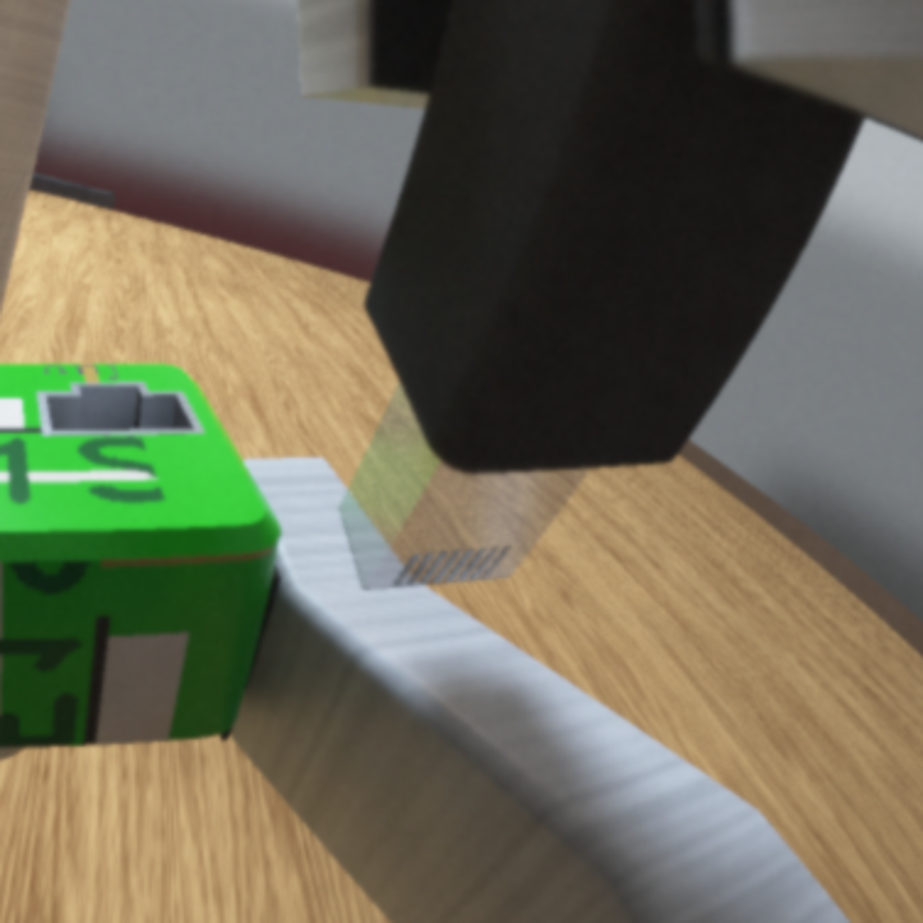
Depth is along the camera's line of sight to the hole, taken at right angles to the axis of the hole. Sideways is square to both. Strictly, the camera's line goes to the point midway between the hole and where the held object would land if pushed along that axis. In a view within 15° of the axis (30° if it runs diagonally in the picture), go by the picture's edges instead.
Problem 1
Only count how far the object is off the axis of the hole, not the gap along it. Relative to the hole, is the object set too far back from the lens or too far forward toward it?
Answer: Too far forward toward the lens, 16.6 mm.
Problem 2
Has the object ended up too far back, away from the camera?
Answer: No
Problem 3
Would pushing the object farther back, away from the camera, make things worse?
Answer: No
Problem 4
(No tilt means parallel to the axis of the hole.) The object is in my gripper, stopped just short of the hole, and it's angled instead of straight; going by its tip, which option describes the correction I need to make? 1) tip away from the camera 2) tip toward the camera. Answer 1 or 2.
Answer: 2
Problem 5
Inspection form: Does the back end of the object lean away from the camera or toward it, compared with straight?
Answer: The back end leans 19° toward the camera.
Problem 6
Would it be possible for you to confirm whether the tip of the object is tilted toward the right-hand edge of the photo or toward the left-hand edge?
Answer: It is tilted toward the left-hand edge.
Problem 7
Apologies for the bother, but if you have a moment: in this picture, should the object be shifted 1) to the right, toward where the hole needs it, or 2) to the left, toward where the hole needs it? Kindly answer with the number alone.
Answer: 2
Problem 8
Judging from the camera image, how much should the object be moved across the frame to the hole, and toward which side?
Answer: 25.3 mm toward the left
